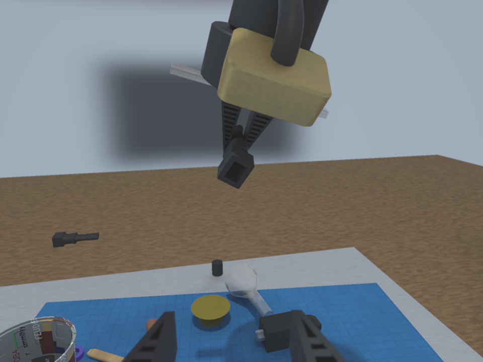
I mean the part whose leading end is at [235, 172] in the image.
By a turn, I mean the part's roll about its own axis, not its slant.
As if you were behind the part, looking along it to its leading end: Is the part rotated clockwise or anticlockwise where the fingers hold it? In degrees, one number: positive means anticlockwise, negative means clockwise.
15
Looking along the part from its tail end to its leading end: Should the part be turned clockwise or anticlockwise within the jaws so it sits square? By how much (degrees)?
Clockwise, 15°
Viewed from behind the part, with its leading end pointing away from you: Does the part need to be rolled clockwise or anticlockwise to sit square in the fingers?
Clockwise
